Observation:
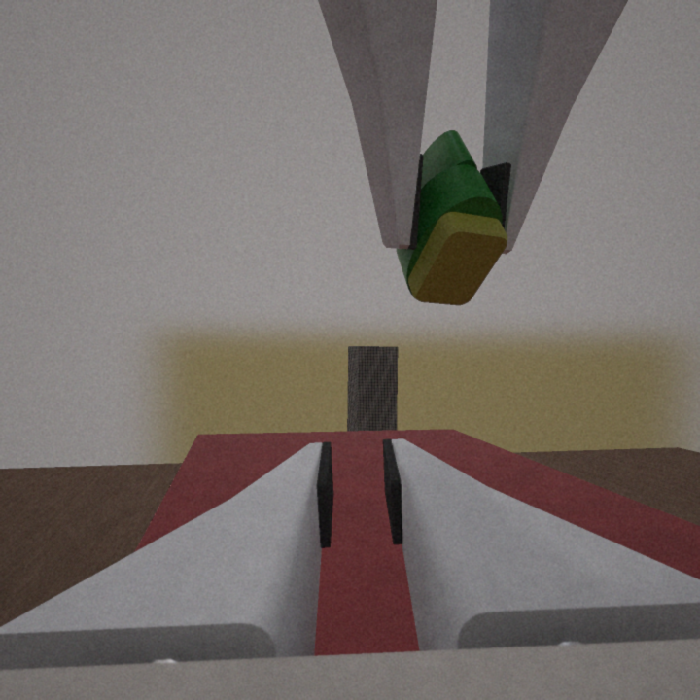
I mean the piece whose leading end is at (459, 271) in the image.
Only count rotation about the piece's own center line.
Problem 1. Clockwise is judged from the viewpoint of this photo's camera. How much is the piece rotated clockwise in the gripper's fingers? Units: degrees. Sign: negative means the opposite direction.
5
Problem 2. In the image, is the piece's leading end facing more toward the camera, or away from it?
toward
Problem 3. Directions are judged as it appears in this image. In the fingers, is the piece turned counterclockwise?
no
